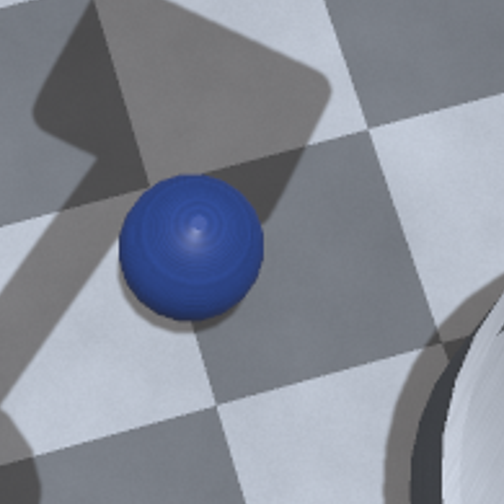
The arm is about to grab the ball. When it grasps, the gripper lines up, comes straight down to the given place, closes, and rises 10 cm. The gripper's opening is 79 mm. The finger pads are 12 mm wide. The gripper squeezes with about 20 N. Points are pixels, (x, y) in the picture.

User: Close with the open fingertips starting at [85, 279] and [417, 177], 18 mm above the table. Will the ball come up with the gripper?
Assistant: Yes
